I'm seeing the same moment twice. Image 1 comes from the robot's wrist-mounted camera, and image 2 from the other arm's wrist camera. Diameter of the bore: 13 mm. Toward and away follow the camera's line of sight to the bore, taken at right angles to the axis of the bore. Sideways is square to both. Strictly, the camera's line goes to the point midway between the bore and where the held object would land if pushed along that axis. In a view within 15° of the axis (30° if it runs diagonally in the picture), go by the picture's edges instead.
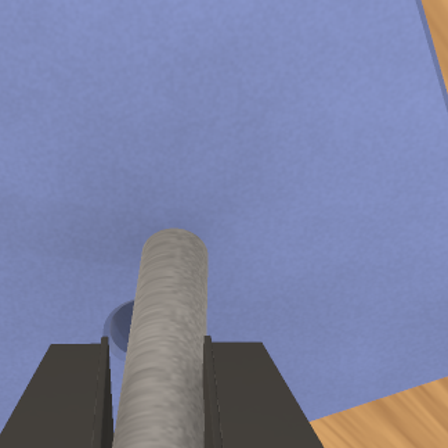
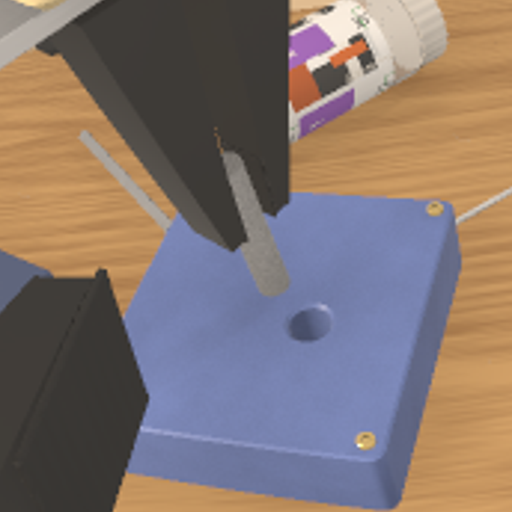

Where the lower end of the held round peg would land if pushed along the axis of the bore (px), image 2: (276, 290)
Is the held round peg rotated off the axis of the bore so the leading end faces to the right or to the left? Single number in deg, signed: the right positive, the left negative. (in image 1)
4
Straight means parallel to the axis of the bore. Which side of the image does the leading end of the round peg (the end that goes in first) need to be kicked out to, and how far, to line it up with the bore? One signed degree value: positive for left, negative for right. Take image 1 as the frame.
4°
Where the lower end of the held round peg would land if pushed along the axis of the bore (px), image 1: (174, 245)
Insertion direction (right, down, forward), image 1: [-0.01, -0.55, 0.83]
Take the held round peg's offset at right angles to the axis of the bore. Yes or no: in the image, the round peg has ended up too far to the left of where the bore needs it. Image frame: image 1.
No
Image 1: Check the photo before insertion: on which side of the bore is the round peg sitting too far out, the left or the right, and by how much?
The right, 4 mm
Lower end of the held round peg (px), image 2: (274, 283)
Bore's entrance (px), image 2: (309, 322)
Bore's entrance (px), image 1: (148, 333)
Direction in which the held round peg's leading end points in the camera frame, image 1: [0.07, -0.55, 0.83]
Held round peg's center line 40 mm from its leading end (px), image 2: (234, 190)
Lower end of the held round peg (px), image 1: (174, 256)
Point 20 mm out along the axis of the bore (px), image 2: (294, 275)
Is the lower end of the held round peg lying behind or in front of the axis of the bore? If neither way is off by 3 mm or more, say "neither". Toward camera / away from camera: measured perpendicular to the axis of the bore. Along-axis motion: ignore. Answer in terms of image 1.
In front
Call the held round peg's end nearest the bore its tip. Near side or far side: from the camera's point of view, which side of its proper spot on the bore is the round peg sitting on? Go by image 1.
Near side
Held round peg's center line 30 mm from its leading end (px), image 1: (162, 400)
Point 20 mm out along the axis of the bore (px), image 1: (148, 423)
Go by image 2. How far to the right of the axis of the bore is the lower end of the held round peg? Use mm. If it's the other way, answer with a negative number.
-6
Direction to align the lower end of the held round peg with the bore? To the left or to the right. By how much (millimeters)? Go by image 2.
Right, 6 mm
